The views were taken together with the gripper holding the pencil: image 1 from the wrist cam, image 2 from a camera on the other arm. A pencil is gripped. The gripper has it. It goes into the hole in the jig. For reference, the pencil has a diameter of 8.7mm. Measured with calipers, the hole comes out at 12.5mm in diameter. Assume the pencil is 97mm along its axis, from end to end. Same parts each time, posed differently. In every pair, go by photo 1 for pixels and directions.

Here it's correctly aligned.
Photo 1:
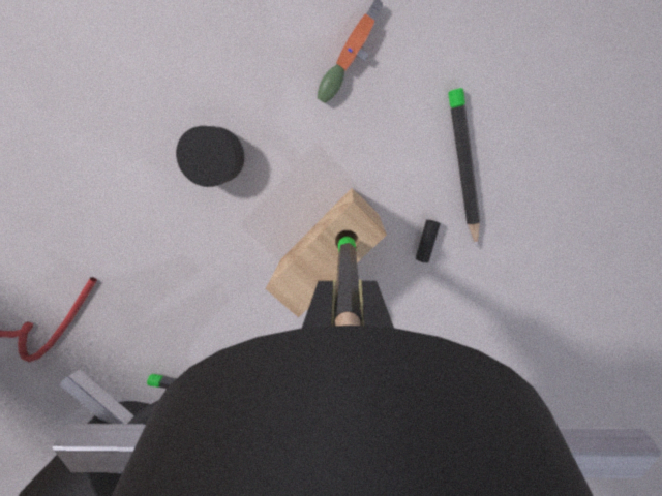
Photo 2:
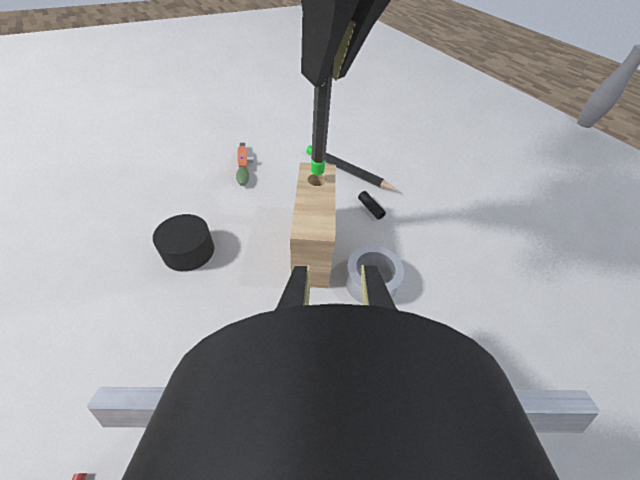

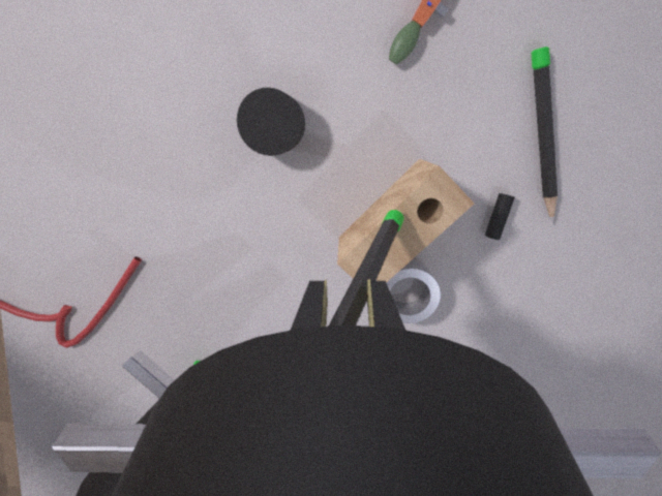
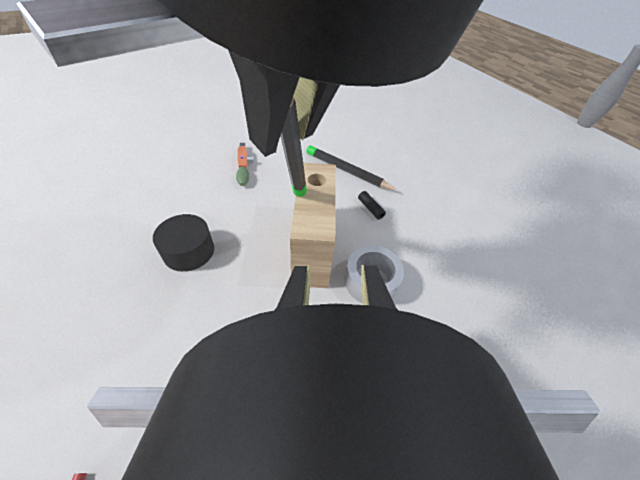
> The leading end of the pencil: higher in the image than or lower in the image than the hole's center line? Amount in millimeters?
lower, 3 mm
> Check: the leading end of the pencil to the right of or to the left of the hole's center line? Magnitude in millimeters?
left, 17 mm
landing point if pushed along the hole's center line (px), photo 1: x=394, y=216

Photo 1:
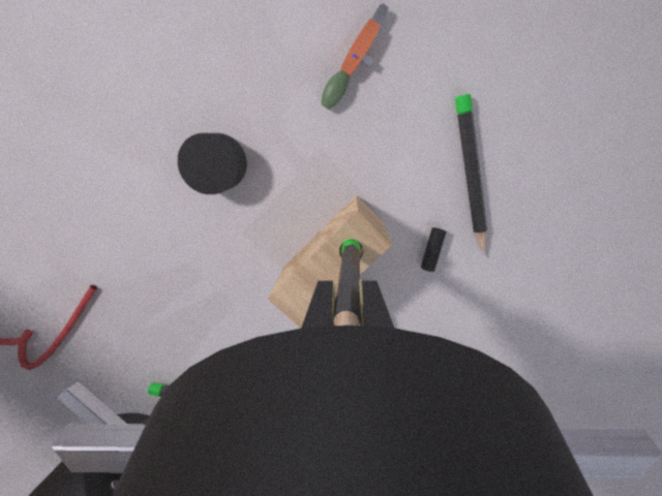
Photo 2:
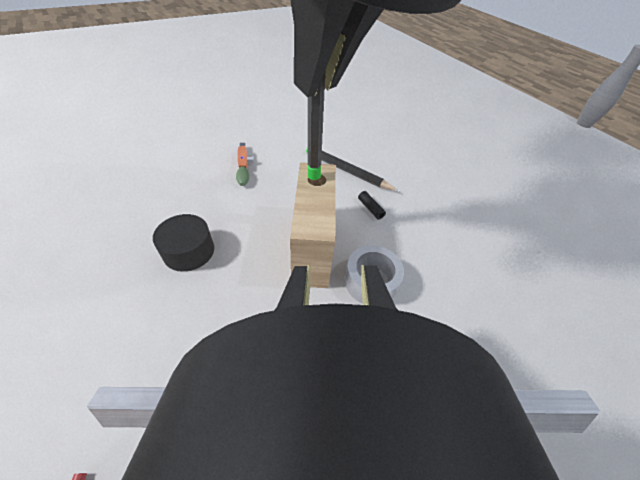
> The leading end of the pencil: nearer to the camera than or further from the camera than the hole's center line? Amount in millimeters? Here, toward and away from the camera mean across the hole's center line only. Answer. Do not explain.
nearer, 3 mm
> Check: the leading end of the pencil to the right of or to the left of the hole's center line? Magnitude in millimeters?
0 mm
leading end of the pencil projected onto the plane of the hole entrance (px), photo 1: x=351, y=245

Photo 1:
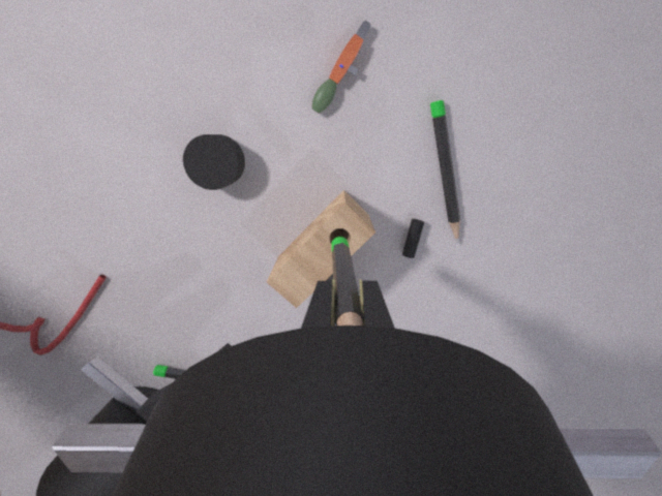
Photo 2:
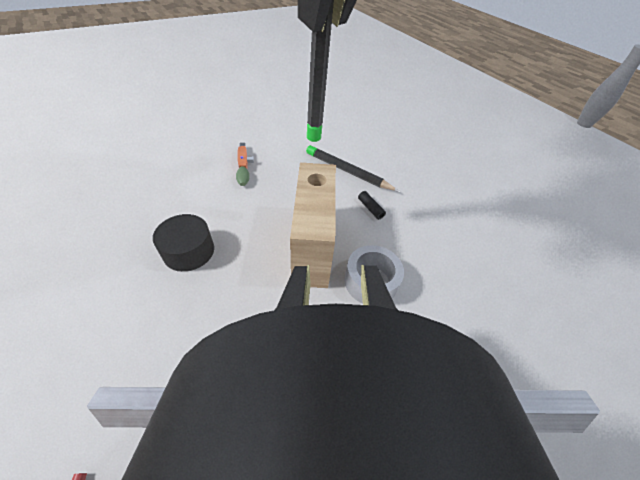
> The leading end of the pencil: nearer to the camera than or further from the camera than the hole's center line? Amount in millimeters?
nearer, 5 mm
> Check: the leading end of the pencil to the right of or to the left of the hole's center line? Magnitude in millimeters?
0 mm
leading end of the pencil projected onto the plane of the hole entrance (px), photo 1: x=339, y=230

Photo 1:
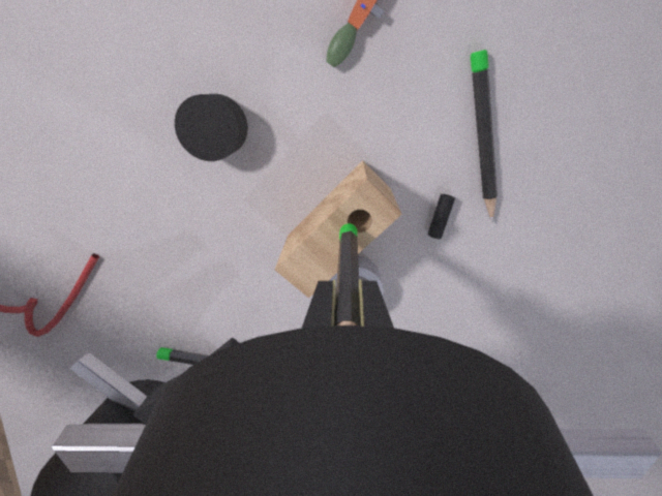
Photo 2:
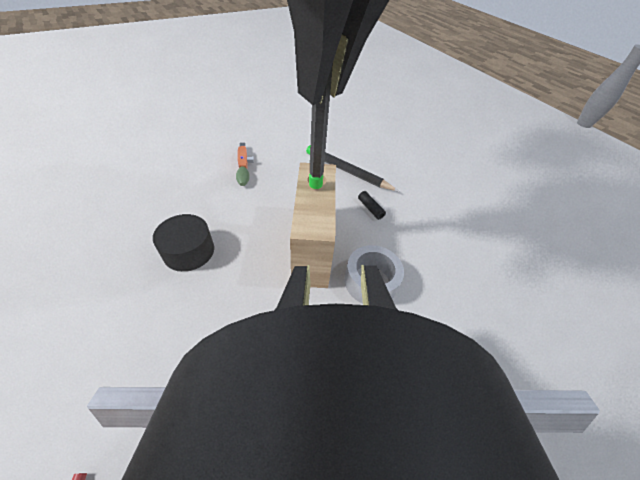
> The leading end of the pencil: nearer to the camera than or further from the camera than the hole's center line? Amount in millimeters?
further, 4 mm
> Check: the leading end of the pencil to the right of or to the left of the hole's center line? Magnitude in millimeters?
left, 6 mm
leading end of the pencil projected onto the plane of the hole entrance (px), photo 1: x=348, y=230
